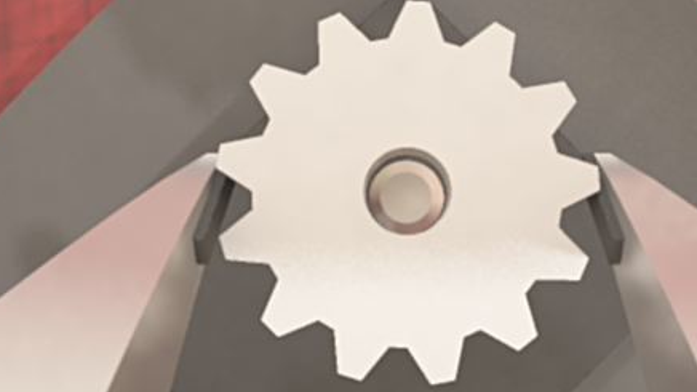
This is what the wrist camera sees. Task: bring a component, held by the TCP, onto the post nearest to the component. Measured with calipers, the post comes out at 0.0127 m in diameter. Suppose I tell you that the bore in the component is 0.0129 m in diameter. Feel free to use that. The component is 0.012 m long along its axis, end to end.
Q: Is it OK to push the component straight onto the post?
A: Yes. It's lined up and straight, so slide it straight on.
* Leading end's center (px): (406, 195)
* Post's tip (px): (406, 197)
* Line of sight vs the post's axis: 3°
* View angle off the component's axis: 3°
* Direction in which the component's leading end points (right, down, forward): [-0.01, 0.12, 0.99]
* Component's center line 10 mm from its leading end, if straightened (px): (406, 191)
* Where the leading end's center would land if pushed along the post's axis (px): (406, 197)
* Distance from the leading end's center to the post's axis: 0 mm
